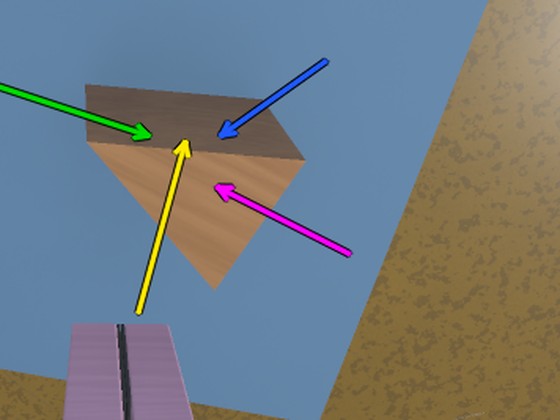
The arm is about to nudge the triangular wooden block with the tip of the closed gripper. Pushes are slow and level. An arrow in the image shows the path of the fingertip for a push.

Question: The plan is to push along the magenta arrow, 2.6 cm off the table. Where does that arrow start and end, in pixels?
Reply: From (348, 253) to (218, 187)

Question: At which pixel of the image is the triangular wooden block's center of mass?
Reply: (189, 162)

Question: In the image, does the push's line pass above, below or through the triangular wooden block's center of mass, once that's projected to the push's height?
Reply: Through it

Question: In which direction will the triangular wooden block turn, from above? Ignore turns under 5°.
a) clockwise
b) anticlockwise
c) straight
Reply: c
